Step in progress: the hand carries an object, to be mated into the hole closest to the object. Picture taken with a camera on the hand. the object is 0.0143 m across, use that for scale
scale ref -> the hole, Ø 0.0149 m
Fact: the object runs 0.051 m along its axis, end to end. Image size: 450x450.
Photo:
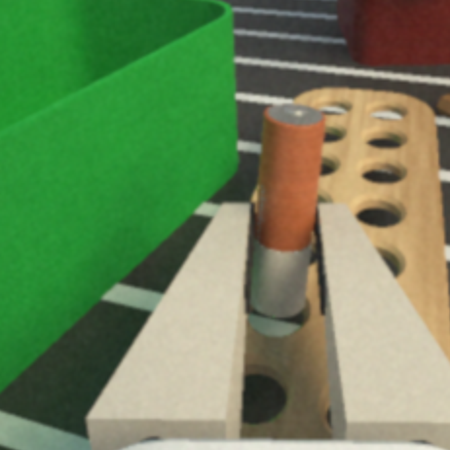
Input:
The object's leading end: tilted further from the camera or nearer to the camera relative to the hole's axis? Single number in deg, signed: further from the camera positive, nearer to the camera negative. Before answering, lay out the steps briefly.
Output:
Leading end at (276, 299)
50 mm back along its center line: (295, 113)
If it were straight, that would be at (274, 122)
The difference has a component of 10.6 px further from the camera
At about 2.09 px/mm, that's 10.6 / 2.09 = 5.1 mm
Its top leans asin(5.1 / 50) = 6° that way, so its leading end points nearer to the camera
So: -6

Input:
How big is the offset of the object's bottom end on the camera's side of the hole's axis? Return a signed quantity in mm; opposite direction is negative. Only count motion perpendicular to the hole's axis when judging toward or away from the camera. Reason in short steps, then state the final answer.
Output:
Leading end at (276, 299), hole at (275, 308)
Gap along the axis ≈ 3.4 mm
Pushed straight in, it lands at (276, 309)
Its miss has a component of 1.4 px nearer to the camera
Scale that way ≈ 3.03 px/mm
Offset = 1.4 / 3.03 = 0.5 mm
So: 0.5

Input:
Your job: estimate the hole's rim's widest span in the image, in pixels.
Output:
58

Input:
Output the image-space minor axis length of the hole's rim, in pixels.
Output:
45

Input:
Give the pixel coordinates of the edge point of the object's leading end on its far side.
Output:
(276, 280)

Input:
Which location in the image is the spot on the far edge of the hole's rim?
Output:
(275, 286)

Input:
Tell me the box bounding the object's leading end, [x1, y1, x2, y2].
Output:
[248, 280, 304, 318]

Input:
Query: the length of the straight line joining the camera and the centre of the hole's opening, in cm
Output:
16.8 cm

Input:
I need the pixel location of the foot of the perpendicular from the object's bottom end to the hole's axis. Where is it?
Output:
(275, 297)
